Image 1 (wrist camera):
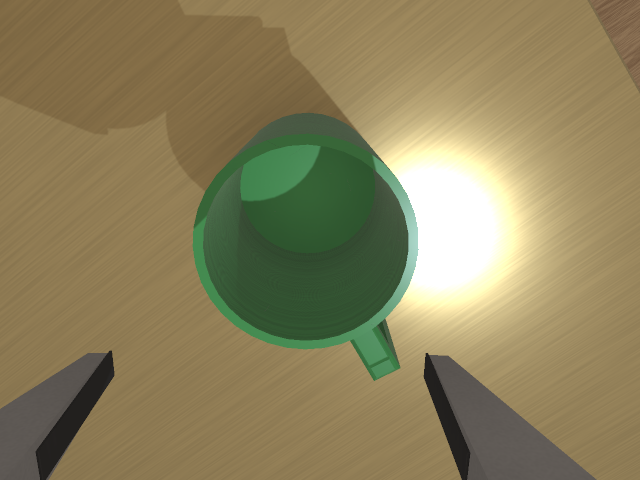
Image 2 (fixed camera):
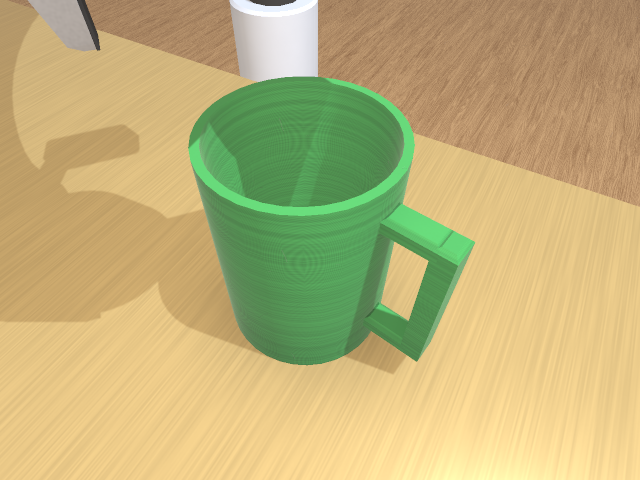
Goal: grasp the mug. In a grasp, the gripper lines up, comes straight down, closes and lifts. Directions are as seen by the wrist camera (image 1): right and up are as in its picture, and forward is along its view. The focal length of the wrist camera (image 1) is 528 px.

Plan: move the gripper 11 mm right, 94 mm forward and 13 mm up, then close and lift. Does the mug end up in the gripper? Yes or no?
Yes

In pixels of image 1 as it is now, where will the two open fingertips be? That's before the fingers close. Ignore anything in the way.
[220, 283] and [406, 285]

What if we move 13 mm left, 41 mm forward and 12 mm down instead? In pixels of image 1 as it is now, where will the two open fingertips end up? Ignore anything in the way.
[122, 369] and [362, 370]

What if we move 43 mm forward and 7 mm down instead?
[162, 354] and [400, 356]

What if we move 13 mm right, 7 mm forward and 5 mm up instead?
[172, 339] and [467, 341]

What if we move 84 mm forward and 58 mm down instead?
[191, 455] and [385, 455]
